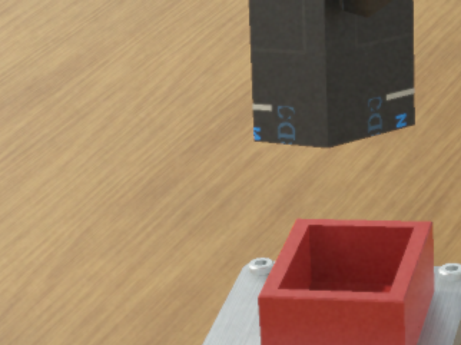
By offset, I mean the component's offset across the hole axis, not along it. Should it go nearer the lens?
No
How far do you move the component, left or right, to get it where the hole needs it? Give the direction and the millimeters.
2 mm right
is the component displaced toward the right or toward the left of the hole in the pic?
toward the left
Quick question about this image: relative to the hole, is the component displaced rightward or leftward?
It's displaced leftward.
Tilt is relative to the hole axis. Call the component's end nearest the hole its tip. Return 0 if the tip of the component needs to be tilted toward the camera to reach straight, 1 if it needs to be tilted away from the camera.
1
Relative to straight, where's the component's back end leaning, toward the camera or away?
It's leaning away from the camera.
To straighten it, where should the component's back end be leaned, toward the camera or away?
It should be leaned toward the camera.
